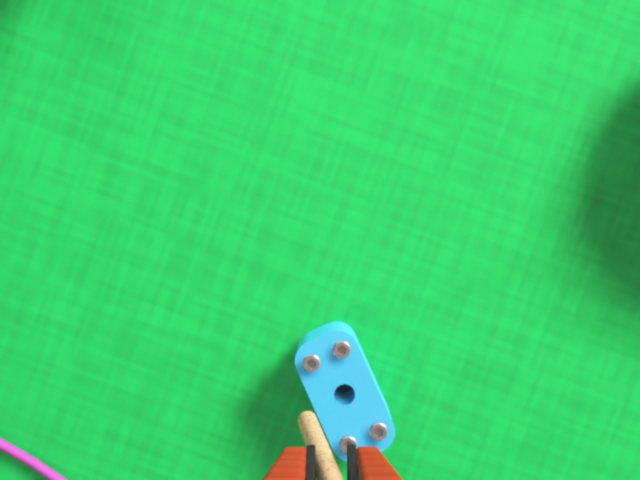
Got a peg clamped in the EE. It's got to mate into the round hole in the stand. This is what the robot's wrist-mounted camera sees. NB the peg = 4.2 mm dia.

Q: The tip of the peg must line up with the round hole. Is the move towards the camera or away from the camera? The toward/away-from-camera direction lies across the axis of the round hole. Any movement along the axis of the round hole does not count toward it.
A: away

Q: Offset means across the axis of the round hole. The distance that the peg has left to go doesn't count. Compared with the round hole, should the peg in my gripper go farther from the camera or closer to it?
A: It should go farther from the camera.

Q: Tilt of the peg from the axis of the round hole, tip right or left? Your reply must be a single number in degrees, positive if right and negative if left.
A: -10

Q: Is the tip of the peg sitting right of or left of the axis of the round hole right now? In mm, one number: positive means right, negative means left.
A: -9.0

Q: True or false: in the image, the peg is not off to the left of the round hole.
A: False

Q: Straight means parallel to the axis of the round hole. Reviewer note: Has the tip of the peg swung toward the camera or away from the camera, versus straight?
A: The tip has swung 3° toward the camera.

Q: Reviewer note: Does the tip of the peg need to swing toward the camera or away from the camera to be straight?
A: The tip needs to swing 3° away from the camera.
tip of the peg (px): (307, 420)
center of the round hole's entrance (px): (344, 394)
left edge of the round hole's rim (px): (334, 394)
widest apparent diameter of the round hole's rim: 21 px
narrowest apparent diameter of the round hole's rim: 21 px
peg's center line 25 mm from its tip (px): (326, 471)
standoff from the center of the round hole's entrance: 27.9 mm
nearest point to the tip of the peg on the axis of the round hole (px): (348, 429)
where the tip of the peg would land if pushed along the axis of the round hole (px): (310, 386)
